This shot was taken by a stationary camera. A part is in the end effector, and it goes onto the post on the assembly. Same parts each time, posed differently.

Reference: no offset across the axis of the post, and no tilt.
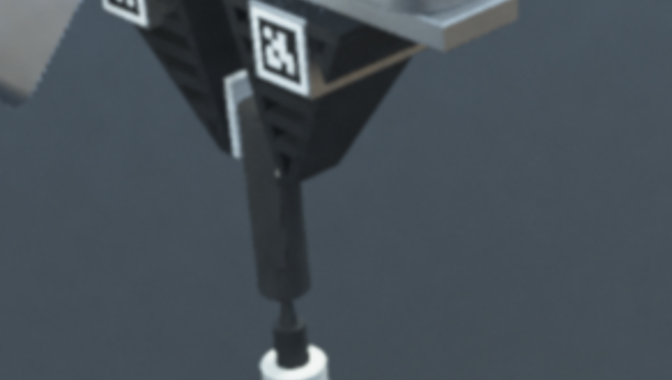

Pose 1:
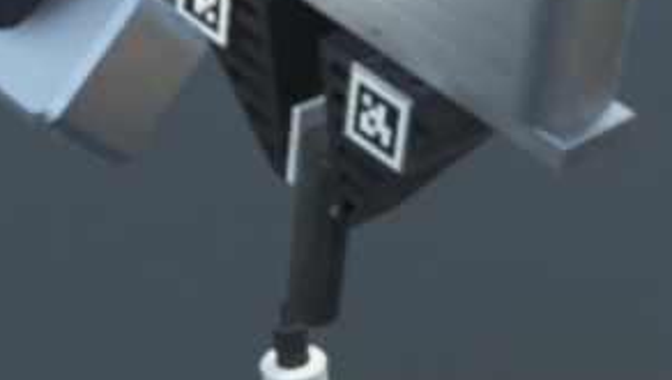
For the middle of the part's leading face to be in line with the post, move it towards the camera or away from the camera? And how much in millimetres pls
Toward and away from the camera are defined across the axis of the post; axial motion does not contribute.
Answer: Away, 11.7 mm
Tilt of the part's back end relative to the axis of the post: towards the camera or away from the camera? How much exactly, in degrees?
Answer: Towards, 8.6 degrees
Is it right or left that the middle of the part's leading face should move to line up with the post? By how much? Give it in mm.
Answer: Left, 5.6 mm

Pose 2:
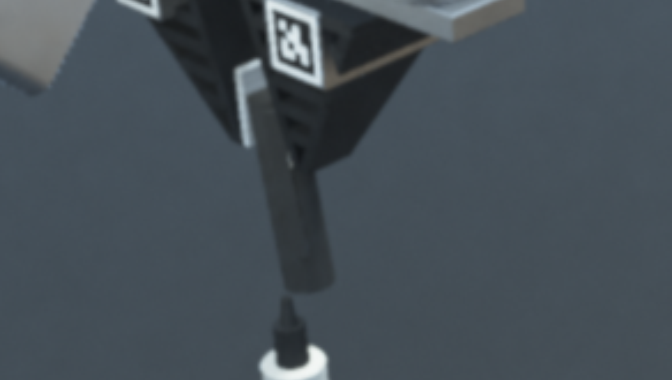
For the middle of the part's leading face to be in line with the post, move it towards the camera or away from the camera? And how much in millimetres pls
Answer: Towards, 3.8 mm
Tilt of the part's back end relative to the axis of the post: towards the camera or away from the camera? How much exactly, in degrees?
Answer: Away, 7.2 degrees
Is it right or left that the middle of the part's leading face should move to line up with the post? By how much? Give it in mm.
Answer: Left, 5.9 mm

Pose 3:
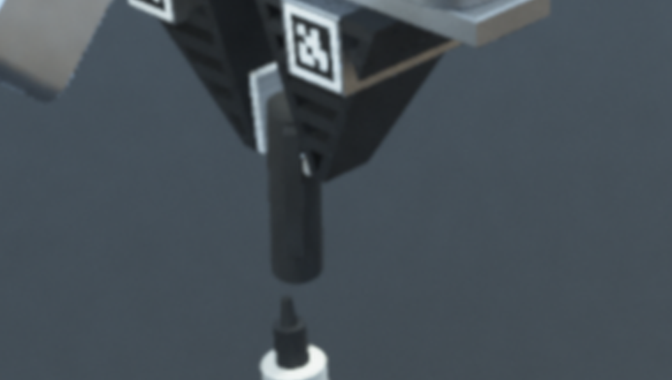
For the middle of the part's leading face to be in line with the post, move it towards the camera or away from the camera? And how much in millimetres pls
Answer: Towards, 6.3 mm
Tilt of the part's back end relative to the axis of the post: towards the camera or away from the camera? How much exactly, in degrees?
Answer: Towards, 11.0 degrees
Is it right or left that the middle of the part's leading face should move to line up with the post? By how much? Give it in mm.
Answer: Left, 3.3 mm
